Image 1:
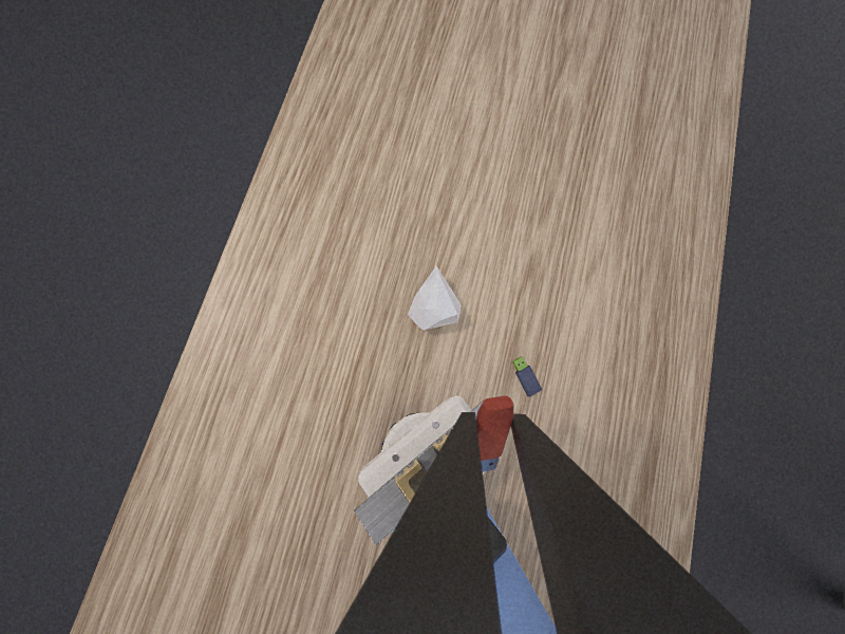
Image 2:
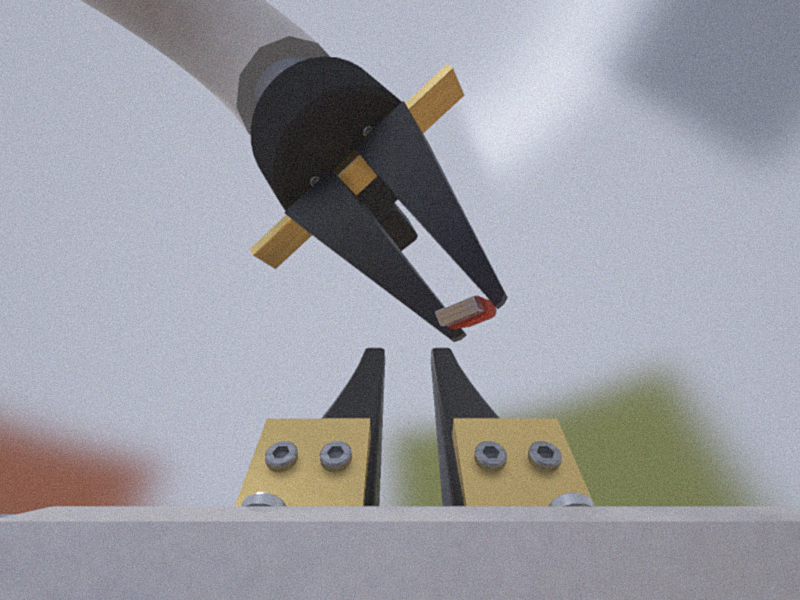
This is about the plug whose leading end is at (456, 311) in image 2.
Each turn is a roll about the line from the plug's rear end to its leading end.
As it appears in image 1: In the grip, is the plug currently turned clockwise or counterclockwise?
Counterclockwise
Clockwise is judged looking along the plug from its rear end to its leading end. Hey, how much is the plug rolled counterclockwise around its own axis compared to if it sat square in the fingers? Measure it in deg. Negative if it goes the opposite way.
18
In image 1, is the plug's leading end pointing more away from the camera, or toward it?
Away
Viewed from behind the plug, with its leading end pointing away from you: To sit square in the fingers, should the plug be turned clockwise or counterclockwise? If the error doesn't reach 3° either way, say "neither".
Clockwise
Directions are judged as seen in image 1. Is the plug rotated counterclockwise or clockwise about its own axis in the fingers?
Counterclockwise
